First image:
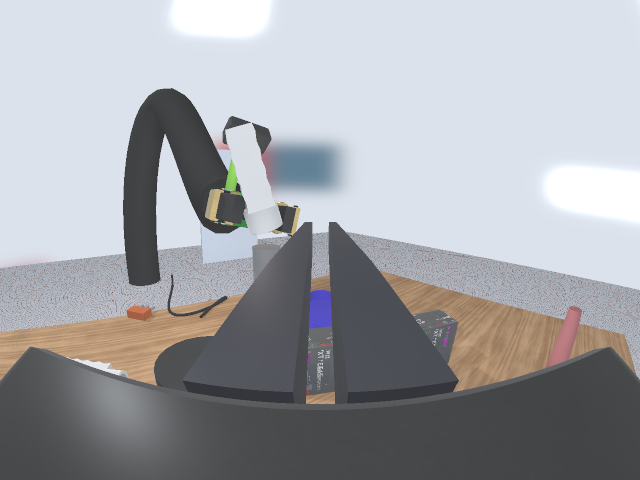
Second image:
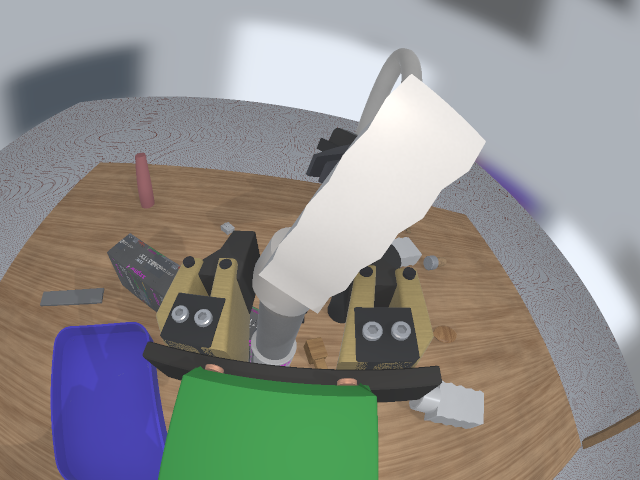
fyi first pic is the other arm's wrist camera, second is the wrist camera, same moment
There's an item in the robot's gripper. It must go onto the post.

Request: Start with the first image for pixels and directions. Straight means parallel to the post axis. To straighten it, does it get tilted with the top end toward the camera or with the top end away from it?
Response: Top away

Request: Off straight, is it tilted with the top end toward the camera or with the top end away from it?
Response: Top toward

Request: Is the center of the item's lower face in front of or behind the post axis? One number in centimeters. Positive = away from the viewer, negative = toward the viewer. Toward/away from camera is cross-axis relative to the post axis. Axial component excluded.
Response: +0.55

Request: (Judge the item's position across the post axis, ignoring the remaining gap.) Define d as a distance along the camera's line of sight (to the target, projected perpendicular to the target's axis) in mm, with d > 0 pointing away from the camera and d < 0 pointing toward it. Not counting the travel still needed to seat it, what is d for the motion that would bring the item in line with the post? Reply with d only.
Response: -5.5

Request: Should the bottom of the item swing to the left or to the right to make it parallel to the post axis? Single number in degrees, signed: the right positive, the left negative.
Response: -16.7

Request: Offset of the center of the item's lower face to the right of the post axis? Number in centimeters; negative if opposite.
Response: +0.02

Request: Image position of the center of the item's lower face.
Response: (266, 228)

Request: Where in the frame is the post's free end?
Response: (266, 246)

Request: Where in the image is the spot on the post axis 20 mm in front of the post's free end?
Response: (266, 223)

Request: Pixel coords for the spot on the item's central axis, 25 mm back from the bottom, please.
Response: (258, 201)

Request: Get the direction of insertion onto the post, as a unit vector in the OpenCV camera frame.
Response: [-0.02, 0.99, 0.17]

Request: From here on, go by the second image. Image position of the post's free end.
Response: (285, 296)

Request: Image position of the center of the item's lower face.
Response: (283, 285)

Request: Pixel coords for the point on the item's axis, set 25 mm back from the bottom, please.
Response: (313, 250)

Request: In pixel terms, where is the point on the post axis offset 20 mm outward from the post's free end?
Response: (291, 270)

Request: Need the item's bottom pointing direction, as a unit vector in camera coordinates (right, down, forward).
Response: [-0.52, 0.63, 0.57]

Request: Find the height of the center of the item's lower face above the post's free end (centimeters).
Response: 1.55

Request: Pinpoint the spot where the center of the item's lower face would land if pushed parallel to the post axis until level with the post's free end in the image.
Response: (279, 304)

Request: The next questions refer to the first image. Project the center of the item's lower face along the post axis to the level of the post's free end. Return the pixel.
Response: (266, 245)

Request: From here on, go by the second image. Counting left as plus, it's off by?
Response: 1.9 mm

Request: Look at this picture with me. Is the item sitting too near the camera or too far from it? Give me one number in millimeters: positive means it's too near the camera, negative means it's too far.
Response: +5.2 mm

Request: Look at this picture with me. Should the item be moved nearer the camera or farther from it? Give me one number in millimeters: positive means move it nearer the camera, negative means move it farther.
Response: -5.2 mm
